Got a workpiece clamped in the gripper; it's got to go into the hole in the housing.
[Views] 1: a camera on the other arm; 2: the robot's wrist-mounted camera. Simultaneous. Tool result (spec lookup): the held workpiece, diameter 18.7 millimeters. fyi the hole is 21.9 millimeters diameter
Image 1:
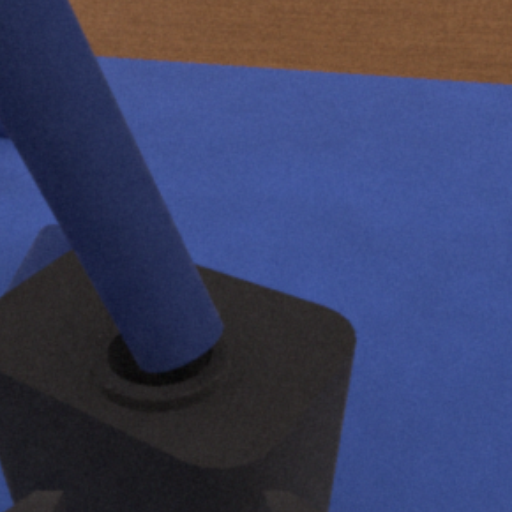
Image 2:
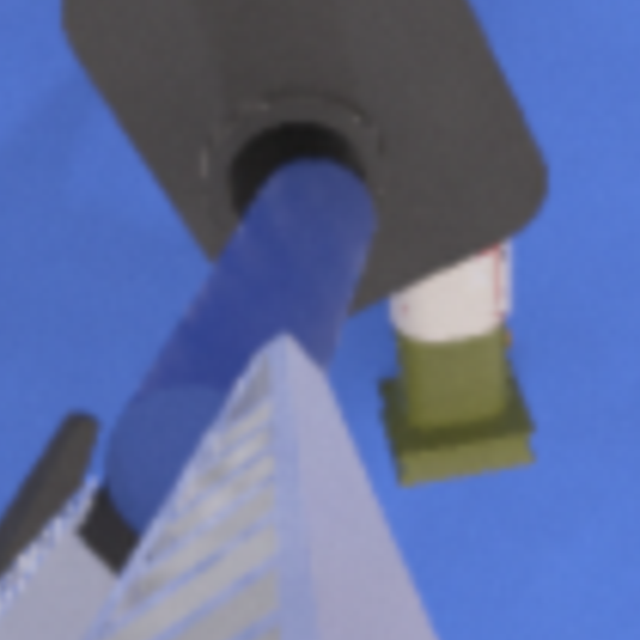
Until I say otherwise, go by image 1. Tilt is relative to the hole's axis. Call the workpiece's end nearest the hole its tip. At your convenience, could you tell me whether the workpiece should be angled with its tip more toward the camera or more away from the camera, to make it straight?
Away
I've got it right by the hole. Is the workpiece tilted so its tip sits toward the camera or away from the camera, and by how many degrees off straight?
Tip toward the camera, 12°
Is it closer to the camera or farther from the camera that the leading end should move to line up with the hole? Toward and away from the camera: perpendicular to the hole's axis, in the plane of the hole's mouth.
farther
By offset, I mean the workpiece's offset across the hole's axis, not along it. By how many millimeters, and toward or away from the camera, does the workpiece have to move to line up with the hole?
3.0 mm away from the camera.
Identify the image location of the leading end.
(180, 343)
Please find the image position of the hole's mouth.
(159, 351)
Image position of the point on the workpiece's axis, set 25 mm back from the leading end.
(122, 232)
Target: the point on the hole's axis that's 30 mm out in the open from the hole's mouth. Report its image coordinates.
(148, 218)
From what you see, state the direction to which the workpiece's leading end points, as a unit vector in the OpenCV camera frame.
[0.43, 0.77, 0.47]
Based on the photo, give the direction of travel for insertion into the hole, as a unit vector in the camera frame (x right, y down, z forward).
[0.06, 0.73, 0.68]
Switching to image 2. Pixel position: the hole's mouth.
(295, 180)
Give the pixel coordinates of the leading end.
(314, 218)
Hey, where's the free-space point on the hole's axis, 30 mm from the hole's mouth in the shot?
(323, 297)
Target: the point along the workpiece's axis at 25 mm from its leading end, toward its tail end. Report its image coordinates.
(293, 264)
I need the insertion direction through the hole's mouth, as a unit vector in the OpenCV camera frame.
[-0.24, -0.49, 0.84]
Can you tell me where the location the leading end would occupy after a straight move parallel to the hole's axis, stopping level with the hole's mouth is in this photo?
(311, 204)
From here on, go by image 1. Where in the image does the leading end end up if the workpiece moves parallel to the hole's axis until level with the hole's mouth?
(180, 359)
